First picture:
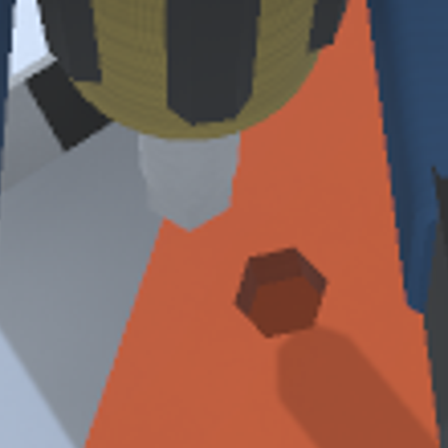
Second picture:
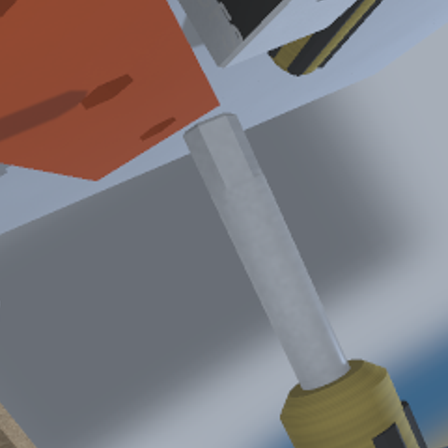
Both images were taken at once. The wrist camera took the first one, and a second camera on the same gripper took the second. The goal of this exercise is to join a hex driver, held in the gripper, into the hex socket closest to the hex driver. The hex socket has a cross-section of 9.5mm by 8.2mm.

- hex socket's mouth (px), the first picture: [280, 292]
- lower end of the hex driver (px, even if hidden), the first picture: [189, 187]
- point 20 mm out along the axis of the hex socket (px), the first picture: [262, 232]
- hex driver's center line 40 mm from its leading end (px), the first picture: [188, 40]
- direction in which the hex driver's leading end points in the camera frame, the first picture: [-0.01, 0.43, 0.90]
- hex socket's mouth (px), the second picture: [106, 92]
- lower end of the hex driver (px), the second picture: [208, 122]
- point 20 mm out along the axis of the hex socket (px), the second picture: [188, 217]
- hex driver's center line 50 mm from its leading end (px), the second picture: [340, 409]
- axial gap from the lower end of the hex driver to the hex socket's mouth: 10 mm
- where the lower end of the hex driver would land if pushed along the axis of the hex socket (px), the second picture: [171, 62]
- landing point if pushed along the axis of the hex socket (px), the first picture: [201, 217]

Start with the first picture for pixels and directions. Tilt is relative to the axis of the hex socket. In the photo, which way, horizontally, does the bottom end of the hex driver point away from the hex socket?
Left

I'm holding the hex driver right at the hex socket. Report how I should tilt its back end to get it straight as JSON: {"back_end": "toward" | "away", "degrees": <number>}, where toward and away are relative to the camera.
{"back_end": "away", "degrees": 5}

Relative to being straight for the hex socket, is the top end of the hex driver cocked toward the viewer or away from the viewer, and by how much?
Toward the viewer, 5°

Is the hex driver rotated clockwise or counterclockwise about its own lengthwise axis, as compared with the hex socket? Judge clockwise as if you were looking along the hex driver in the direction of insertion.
counterclockwise

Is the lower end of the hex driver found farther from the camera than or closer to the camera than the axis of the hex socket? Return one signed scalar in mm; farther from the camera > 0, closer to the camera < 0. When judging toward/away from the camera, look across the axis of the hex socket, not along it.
10

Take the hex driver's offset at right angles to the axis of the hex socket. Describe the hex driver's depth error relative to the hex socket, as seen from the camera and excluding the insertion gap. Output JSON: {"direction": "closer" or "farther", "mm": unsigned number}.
{"direction": "farther", "mm": 10}
